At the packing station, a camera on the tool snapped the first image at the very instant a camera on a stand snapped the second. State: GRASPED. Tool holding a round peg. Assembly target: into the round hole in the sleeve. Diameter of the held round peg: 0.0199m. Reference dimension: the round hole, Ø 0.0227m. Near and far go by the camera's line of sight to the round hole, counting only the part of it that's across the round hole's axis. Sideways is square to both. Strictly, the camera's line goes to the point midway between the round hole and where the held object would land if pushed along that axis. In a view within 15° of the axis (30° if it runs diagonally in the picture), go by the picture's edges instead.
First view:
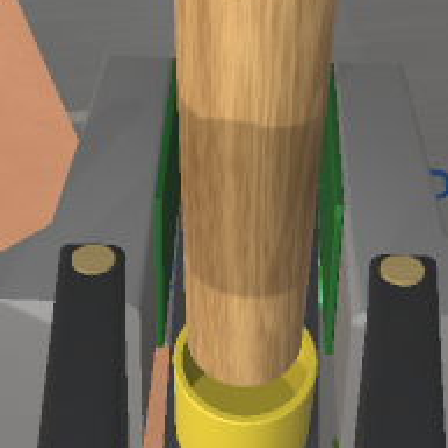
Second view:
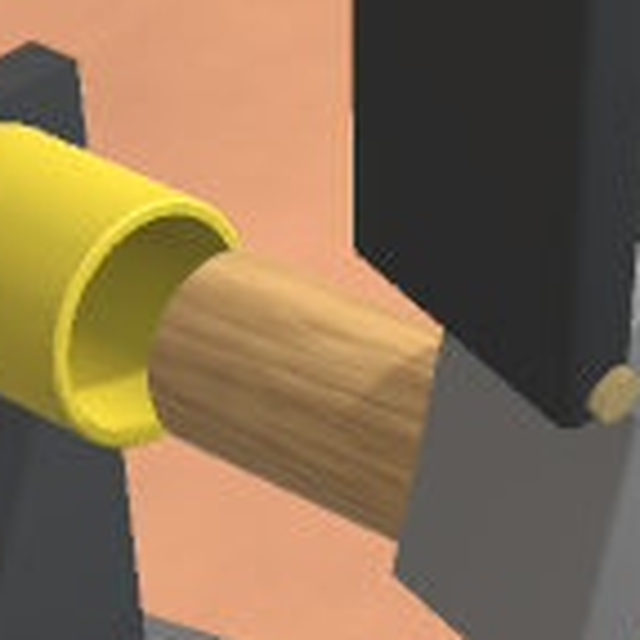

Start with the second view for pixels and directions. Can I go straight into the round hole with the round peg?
Yes. It's lined up and straight, so guide it straight in.
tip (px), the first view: (244, 334)
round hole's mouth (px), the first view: (245, 358)
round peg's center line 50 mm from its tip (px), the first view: (250, 158)
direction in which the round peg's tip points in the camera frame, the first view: [0.02, 0.58, 0.82]
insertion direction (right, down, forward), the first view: [0.01, 0.58, 0.82]
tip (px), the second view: (223, 346)
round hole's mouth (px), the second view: (154, 324)
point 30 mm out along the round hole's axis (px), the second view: (364, 422)
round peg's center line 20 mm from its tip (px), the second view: (366, 411)
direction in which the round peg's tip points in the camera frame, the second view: [-0.70, -0.24, 0.67]
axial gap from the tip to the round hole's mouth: 10 mm
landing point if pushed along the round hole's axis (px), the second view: (156, 315)
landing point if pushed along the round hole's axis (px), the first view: (243, 362)

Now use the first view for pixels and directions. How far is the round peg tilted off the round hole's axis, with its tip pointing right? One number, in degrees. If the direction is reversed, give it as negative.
0.5
